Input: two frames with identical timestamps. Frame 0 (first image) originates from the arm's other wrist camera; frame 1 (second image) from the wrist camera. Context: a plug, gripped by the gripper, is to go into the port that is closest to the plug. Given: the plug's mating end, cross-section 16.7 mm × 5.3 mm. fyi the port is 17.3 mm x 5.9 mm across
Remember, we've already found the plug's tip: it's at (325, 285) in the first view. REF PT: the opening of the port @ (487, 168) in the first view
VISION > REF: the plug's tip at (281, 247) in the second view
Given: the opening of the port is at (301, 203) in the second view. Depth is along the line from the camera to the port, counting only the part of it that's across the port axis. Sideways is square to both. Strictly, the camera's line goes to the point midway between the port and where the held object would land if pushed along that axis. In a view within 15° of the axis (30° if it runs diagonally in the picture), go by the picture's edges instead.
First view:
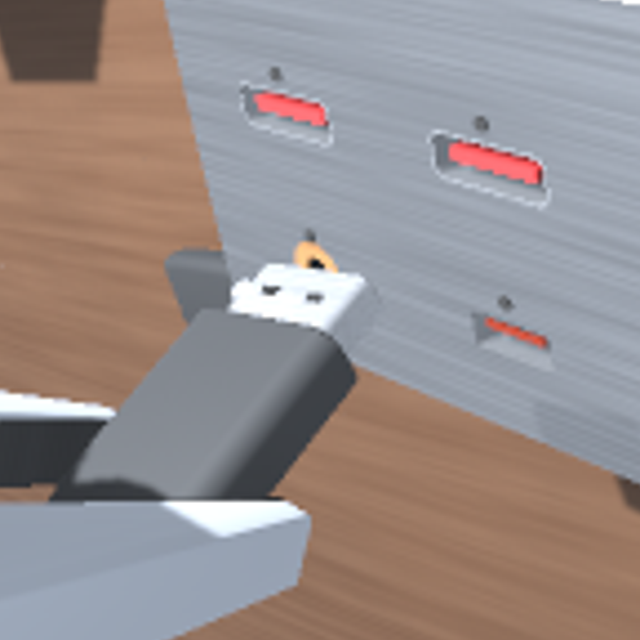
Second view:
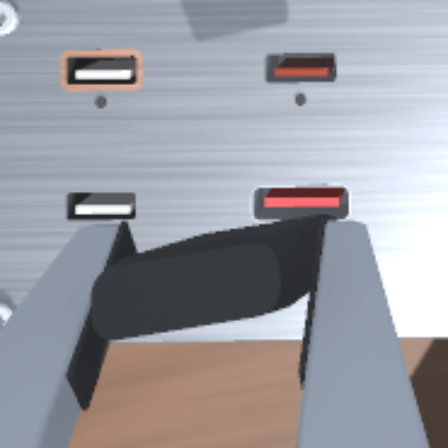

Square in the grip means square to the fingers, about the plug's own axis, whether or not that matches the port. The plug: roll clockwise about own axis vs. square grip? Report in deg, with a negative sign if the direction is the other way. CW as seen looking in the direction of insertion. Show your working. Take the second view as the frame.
Across its leading end, its midline runs from (279, 228) to (282, 266)
Square in the fingers, that would run from (282, 228) to (280, 266)
So it's rolled about 8° counterclockwise
Answer: -8
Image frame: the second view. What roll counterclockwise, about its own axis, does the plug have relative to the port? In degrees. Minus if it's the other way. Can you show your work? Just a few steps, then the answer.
Across its leading end, its midline runs from (279, 228) to (282, 266)
Matched to the port, that would run from (282, 228) to (280, 266)
So it's rolled about 9° counterclockwise
Answer: 9
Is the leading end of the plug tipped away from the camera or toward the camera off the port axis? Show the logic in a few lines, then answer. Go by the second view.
Leading end at (281, 247)
30 mm back along its center line: (215, 277)
If it were straight, that would be at (230, 350)
The difference has a component of 54.5 px toward the camera
At about 8.71 px/mm, that's 54.5 / 8.71 = 6.3 mm
Its back end leans asin(6.3 / 30) = 12° that way, so its leading end points away from the camera
Answer: away
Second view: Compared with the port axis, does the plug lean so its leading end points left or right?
right
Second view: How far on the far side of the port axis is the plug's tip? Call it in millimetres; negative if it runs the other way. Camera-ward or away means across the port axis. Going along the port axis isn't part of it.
-2.7
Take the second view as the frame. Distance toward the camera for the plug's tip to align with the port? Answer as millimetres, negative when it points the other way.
-2.7
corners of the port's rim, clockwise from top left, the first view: (430, 131), (542, 161), (547, 207), (437, 174)
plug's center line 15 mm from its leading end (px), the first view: (241, 387)
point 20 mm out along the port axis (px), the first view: (367, 245)
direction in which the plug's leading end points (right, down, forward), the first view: [0.50, -0.76, 0.42]
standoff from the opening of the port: 25.6 mm
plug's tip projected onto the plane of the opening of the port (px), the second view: (309, 190)
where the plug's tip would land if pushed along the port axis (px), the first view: (481, 183)
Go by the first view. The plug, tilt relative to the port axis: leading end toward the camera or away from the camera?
toward
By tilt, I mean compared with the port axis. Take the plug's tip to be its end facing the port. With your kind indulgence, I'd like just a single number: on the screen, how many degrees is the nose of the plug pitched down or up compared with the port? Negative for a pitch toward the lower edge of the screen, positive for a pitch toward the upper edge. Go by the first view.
+15°
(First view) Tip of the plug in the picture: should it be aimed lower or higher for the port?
lower
